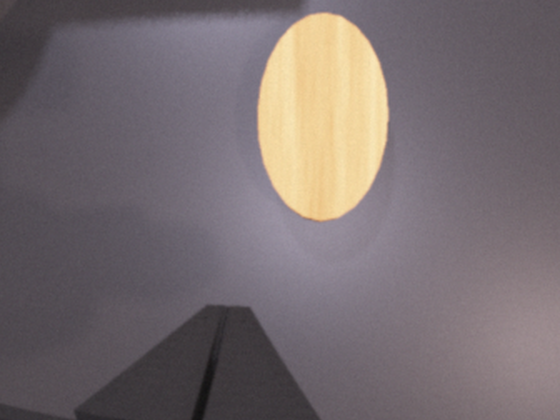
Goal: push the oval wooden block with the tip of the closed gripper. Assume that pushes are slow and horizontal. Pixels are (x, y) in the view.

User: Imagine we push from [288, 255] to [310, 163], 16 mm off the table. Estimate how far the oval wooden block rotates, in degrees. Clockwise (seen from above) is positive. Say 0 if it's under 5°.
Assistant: 0
